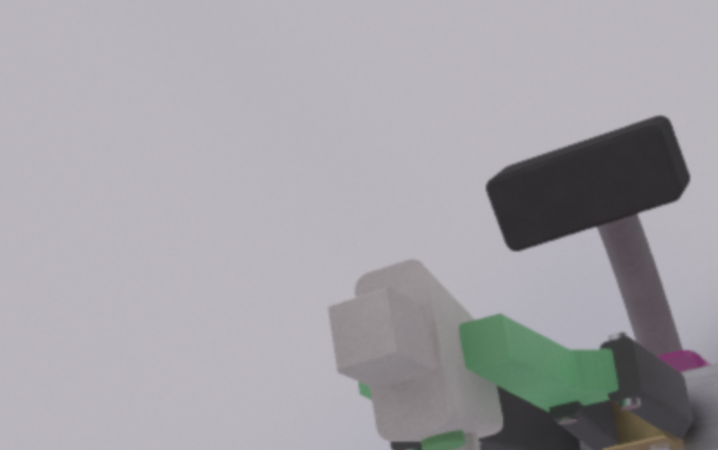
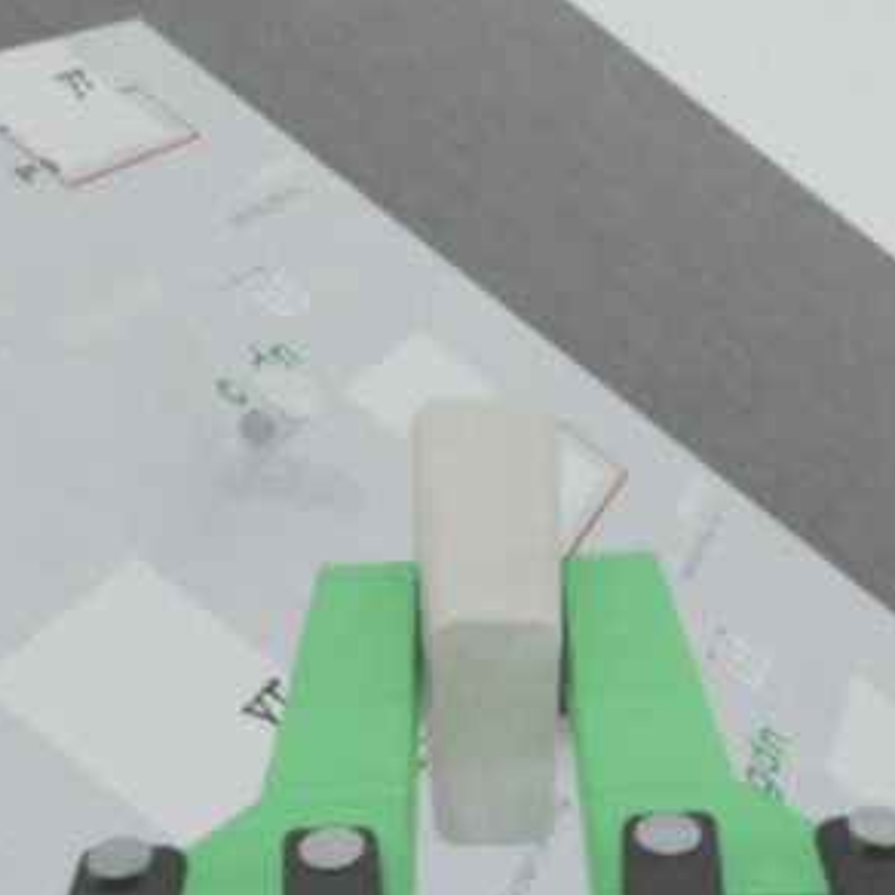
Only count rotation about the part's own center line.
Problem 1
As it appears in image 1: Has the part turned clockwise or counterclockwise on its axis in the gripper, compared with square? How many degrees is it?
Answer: Counterclockwise, 3°
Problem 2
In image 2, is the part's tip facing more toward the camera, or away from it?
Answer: Away
